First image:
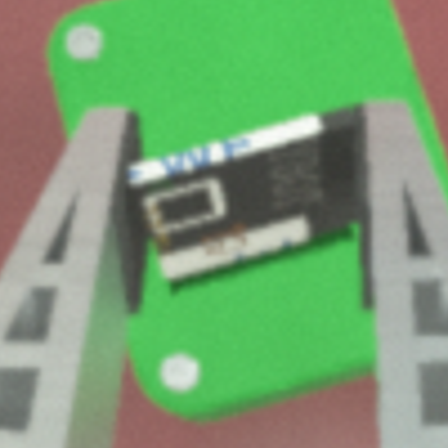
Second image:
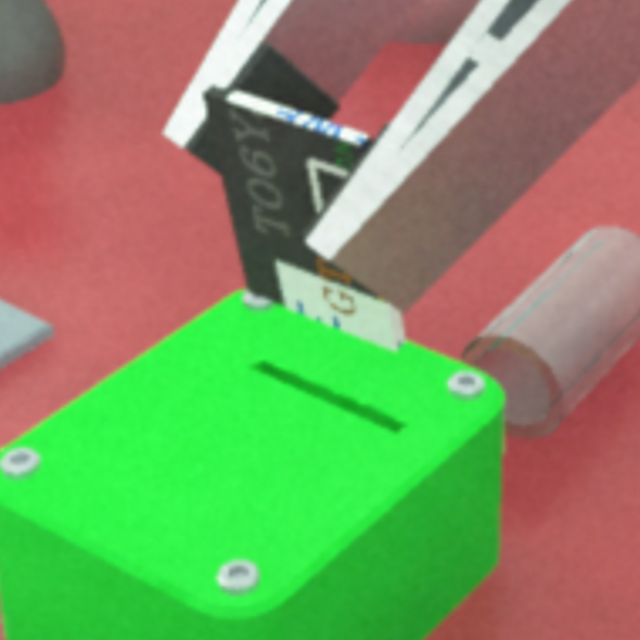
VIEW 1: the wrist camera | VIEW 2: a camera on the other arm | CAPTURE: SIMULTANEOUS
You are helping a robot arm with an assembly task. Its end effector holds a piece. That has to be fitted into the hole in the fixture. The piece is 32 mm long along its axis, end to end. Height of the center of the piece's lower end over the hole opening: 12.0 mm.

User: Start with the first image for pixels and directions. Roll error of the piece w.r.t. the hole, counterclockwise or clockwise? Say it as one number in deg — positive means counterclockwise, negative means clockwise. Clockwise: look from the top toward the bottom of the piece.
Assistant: 0
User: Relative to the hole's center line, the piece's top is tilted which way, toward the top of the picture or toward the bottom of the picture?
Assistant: Up
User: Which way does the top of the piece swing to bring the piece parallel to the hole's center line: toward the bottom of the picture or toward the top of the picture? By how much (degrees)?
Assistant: Down, 10 deg
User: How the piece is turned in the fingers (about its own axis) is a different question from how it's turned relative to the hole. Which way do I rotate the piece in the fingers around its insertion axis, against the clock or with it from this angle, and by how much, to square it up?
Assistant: With the clock, 16°
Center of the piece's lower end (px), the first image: (260, 244)
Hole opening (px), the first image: (262, 258)
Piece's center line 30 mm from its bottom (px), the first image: (243, 151)
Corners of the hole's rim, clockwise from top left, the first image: (167, 275), (350, 221), (356, 239), (172, 293)
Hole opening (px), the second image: (327, 394)
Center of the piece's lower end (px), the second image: (325, 317)
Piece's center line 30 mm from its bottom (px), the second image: (286, 127)
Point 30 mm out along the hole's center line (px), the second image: (321, 195)
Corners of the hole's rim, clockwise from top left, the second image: (250, 366), (261, 358), (408, 422), (396, 432)
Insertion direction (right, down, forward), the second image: [-0.01, 0.85, 0.52]
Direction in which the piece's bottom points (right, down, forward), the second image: [0.11, 0.77, 0.63]
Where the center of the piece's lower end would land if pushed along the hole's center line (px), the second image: (327, 393)
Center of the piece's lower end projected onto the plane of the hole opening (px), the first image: (263, 258)
